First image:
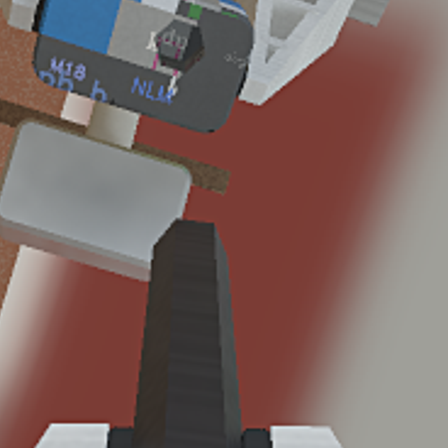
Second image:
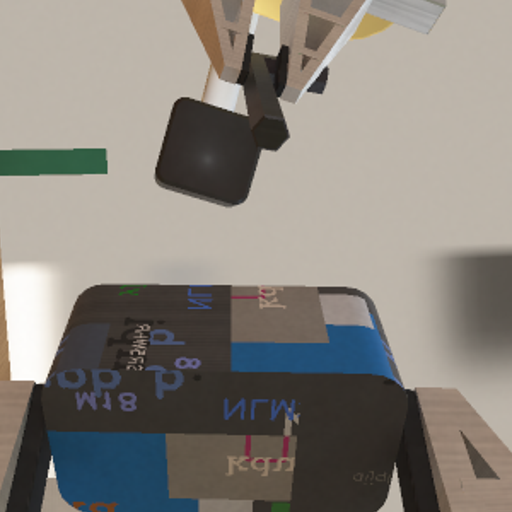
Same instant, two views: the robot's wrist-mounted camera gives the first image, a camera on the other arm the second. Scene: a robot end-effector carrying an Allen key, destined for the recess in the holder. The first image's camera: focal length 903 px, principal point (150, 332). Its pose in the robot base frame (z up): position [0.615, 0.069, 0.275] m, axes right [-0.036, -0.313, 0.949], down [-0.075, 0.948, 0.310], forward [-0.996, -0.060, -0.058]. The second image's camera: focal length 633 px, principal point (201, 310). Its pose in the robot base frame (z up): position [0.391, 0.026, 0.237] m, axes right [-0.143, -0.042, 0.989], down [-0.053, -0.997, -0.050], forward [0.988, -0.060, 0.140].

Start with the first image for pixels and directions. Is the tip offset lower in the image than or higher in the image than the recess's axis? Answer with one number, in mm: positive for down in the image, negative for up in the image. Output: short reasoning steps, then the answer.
Tip at (190, 249), recess at (179, 46)
Gap along the axis ≈ 65.0 mm
Pushed straight in, it lands at (181, 104)
Its miss has a component of 58.0 px down in the image
Scale that way ≈ 6.02 px/mm
Offset = 58.0 / 6.02 = 9.6 mm
Final answer: +9.6
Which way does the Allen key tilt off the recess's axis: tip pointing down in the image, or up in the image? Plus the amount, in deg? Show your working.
Tip at (190, 249)
30 mm back along its center line: (188, 392)
If it were straight, that would be at (199, 395)
The difference has a component of 3.1 px up in the image
At about 10.85 px/mm, that's 3.1 / 10.85 = 0.3 mm
Its rear end leans asin(0.3 / 30) = 1° that way, so its tip points down in the image
Final answer: Down, 1 degree
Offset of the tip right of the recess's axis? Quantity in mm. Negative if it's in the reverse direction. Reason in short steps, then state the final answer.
Tip at (190, 249), recess at (179, 46)
Gap along the axis ≈ 65.0 mm
Pushed straight in, it lands at (181, 104)
Its miss has a component of 2.4 px right
Scale that way ≈ 5.89 px/mm
Offset = 2.4 / 5.89 = 0.4 mm
Final answer: +0.4
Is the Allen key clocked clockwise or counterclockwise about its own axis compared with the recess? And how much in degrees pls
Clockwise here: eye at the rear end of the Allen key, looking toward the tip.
Counterclockwise, 10 degrees
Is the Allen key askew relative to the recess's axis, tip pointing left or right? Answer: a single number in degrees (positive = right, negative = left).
+2
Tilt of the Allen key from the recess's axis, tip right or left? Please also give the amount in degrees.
Right, 2 degrees
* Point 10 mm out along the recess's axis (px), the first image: (180, 58)
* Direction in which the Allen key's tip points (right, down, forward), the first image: [0.04, -0.46, 0.89]
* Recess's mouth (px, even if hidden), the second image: (269, 372)
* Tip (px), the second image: (270, 134)
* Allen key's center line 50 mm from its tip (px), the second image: (255, 74)
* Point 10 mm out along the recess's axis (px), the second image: (265, 326)
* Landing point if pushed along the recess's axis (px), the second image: (301, 312)
